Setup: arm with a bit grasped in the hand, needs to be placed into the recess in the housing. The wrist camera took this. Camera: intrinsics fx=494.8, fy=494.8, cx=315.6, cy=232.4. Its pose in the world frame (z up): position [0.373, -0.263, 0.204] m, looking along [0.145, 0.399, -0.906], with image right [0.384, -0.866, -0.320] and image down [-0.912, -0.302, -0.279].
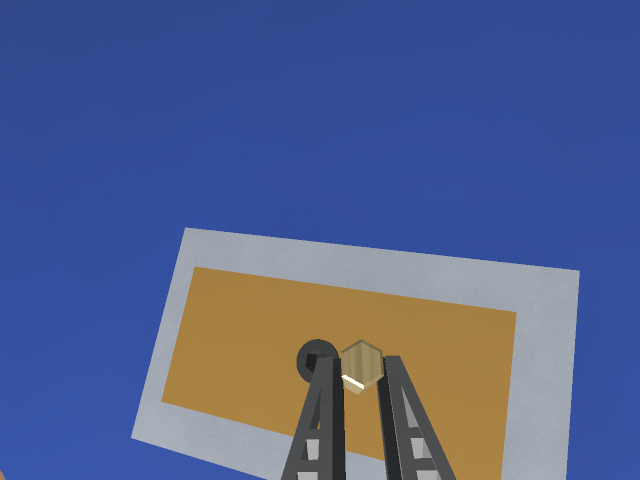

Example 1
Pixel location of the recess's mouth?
(317, 361)
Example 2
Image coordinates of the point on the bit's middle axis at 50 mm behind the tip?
(360, 370)
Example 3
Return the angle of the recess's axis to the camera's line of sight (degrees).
19°
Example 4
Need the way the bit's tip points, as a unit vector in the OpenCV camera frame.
[0.07, 0.32, 0.94]
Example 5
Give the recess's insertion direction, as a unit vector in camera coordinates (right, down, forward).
[0.32, 0.28, 0.91]
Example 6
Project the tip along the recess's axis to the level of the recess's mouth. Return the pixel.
(364, 380)
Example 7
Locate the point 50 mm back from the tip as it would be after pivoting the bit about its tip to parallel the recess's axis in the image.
(298, 378)
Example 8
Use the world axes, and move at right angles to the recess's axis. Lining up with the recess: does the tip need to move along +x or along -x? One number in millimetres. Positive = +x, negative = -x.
-1
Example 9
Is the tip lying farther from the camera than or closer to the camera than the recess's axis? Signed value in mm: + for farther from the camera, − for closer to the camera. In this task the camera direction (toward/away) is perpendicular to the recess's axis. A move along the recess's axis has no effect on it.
-16
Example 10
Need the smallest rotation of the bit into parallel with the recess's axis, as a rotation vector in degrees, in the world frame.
[-13, -8, 0]
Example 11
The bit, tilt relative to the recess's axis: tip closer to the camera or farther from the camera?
farther
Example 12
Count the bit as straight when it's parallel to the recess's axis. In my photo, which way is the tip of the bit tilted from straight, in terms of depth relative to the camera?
Away from the camera
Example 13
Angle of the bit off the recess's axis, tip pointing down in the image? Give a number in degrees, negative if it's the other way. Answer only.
3
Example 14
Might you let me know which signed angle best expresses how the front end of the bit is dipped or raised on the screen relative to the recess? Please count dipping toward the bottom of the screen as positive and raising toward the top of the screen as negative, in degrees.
+3°
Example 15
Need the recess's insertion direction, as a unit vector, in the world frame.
[0.00, 0.00, -1.00]
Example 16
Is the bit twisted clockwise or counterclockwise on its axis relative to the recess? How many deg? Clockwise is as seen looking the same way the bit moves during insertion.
counterclockwise, 13°
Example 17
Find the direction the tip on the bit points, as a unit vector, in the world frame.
[-0.13, 0.22, -0.97]
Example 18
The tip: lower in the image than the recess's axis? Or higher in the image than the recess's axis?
lower
